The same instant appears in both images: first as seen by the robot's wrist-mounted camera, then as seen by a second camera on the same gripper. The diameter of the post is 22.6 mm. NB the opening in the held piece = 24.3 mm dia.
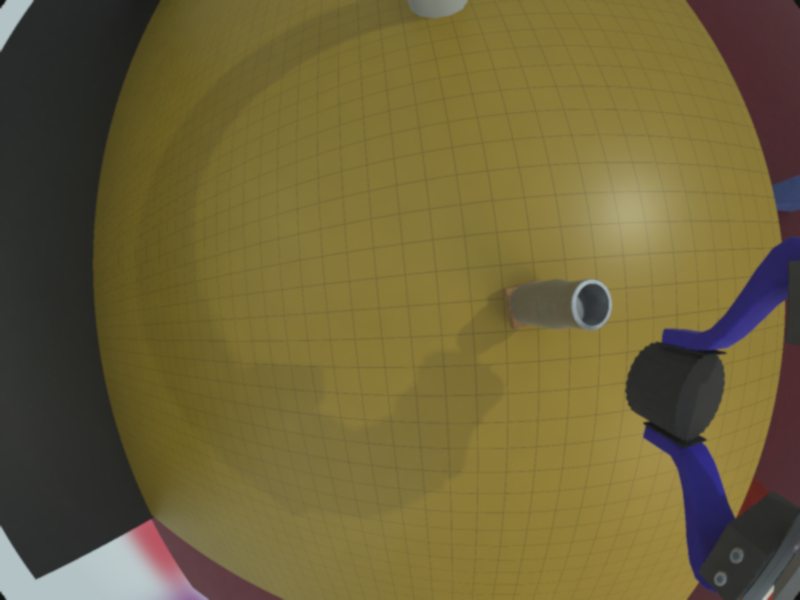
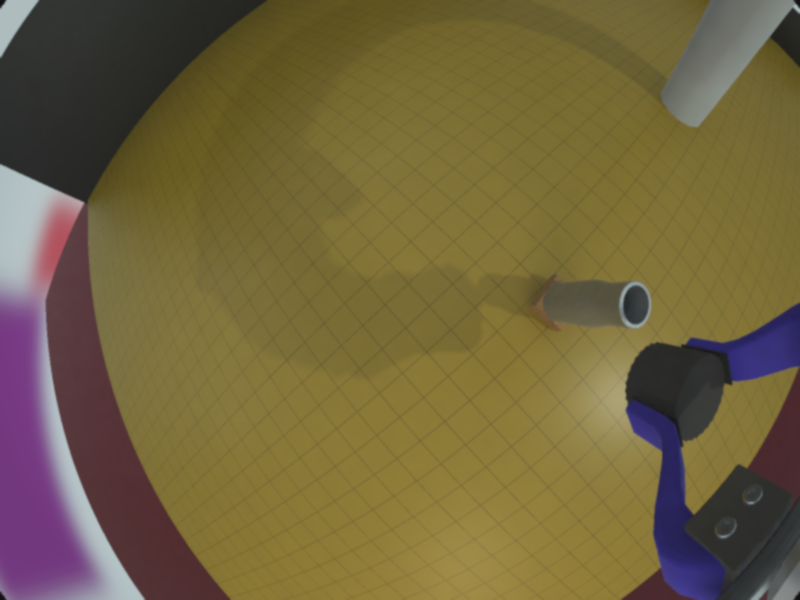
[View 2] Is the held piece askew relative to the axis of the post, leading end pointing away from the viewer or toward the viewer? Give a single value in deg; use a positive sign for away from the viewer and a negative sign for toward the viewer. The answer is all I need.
2
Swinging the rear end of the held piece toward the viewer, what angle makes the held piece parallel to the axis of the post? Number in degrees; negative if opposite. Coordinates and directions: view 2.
-2
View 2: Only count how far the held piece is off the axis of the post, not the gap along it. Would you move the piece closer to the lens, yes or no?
No
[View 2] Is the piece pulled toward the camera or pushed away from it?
pulled
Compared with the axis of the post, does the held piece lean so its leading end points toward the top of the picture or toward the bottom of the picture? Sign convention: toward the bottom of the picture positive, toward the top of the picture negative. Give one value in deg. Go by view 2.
-1
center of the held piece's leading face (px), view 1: [652, 379]
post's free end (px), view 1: [593, 304]
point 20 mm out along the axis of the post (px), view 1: [620, 304]
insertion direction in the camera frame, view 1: [0.04, 0.01, 1.00]
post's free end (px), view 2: [636, 304]
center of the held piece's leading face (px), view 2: [651, 379]
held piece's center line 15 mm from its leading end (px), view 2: [677, 389]
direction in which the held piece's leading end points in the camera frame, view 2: [0.04, -0.03, 1.00]
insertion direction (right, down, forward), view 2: [0.01, -0.01, 1.00]
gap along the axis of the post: 28.0 mm
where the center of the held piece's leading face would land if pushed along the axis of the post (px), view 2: [611, 366]
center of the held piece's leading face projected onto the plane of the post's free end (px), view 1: [613, 366]
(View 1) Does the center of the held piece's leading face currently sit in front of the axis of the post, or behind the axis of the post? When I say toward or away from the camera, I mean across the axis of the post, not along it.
behind
